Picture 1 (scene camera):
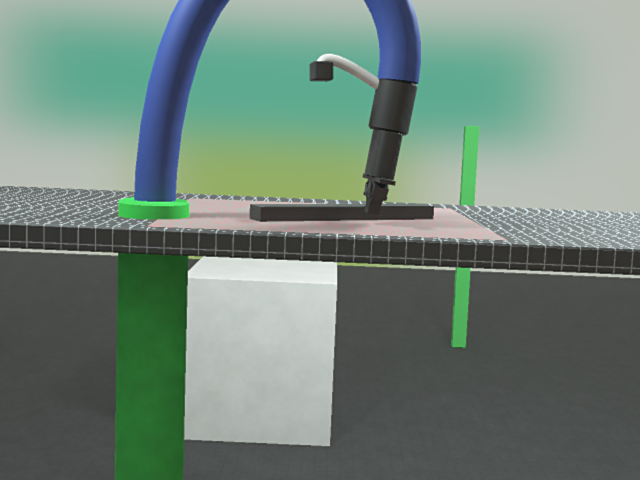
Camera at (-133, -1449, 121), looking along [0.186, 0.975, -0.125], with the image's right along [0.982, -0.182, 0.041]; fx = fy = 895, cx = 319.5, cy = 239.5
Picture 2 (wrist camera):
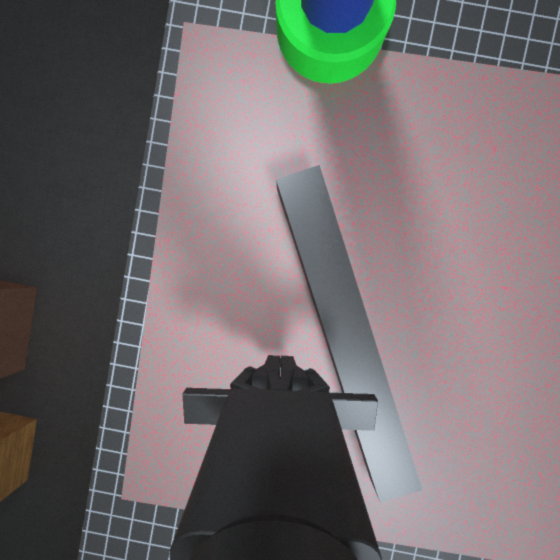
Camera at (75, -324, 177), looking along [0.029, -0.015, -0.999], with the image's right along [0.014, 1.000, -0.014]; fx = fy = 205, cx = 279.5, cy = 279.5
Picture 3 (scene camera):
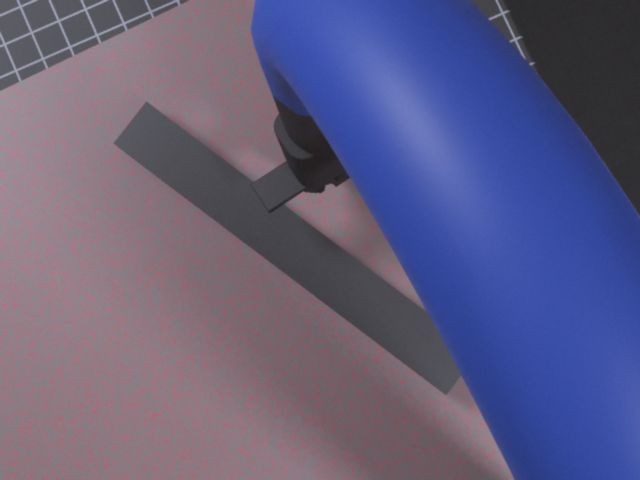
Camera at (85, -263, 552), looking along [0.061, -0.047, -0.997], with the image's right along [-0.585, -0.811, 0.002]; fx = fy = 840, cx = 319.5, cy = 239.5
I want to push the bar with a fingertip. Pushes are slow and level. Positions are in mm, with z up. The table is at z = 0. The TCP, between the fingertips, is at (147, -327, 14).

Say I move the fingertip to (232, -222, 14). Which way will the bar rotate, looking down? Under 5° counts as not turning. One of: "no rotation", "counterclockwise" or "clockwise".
counterclockwise

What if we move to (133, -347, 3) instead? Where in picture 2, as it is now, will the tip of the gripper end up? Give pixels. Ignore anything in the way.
(257, 342)

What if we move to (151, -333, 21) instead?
(272, 372)

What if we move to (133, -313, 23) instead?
(298, 350)

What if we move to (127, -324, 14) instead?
(283, 338)
